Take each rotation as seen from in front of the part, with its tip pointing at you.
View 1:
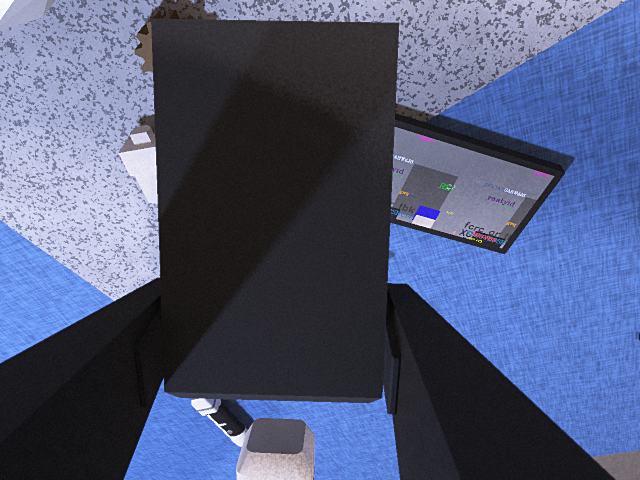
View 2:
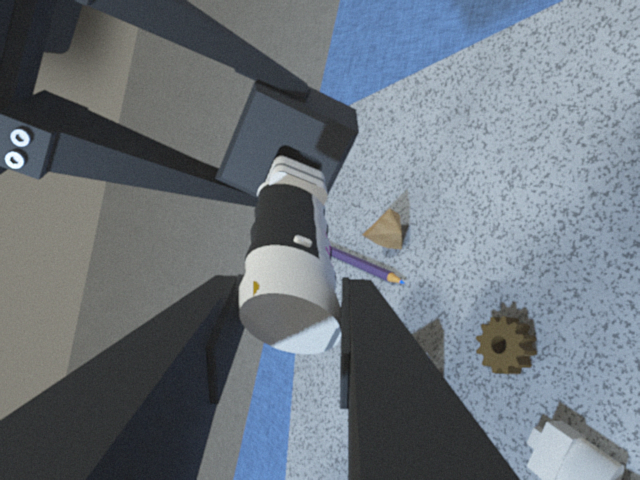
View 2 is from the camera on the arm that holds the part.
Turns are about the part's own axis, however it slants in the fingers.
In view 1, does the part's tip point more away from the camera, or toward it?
Toward
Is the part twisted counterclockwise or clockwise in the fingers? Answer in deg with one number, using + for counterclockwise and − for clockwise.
23
